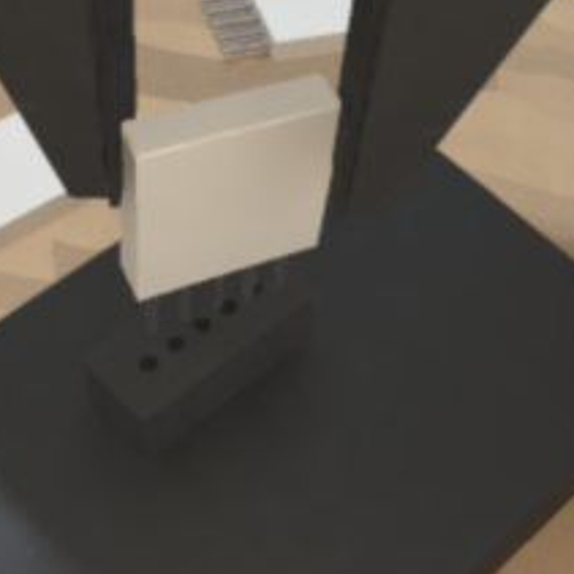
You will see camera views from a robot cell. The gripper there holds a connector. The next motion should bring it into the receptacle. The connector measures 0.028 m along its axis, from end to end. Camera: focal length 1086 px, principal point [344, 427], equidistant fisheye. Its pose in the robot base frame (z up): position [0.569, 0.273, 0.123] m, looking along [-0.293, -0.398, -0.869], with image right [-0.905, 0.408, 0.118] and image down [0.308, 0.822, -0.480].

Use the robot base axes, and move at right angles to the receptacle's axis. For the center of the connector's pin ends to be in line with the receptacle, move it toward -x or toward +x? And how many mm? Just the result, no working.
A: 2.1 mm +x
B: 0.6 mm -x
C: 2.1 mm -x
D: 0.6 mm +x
A
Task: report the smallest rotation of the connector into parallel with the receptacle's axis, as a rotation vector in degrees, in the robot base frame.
[1, 1, 0]
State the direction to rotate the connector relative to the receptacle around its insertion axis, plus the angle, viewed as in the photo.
counterclockwise, 18°
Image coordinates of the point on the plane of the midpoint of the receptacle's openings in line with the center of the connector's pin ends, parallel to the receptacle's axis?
[215, 307]
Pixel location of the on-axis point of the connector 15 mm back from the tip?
[223, 211]
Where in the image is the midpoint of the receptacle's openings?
[201, 323]
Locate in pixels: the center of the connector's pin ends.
[215, 305]
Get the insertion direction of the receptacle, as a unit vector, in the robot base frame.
[0.00, 0.00, -1.00]
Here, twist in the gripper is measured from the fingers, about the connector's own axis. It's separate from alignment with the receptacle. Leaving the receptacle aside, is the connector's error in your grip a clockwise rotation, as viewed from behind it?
No
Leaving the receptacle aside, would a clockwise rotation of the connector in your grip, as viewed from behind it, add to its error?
No
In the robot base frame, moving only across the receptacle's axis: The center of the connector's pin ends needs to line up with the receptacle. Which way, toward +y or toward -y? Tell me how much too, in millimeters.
1.4 mm +y
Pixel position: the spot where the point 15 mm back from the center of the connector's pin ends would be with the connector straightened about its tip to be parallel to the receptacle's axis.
[219, 211]
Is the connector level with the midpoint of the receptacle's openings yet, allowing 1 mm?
Yes
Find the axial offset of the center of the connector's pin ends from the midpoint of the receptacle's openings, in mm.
0.3
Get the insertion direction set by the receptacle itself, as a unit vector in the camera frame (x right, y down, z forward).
[-0.12, 0.48, 0.87]
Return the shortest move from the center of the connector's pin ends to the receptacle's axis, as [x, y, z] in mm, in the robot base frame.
[2.1, 1.4, 0.0]
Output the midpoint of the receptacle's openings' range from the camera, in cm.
11.1 cm
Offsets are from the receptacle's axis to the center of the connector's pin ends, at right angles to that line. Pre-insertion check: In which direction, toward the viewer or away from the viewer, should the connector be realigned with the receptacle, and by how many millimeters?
Toward the viewer, 2.1 mm
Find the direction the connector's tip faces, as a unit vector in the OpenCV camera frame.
[-0.15, 0.48, 0.87]
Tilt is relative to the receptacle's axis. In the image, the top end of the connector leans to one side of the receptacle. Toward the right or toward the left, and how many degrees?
Toward the right, 2°
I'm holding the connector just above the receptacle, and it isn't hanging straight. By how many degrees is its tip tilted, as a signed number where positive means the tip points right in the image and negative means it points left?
-2°
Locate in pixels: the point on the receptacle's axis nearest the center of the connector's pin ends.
[201, 321]
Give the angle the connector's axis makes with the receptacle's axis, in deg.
2
